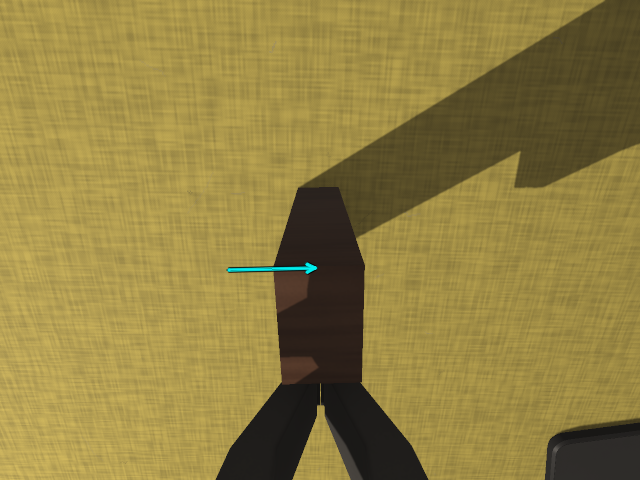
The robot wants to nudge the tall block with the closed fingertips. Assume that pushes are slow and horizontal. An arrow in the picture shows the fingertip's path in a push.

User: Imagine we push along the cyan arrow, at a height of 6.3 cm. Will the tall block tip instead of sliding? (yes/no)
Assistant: yes

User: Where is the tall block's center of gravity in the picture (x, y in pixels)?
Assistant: [319, 253]
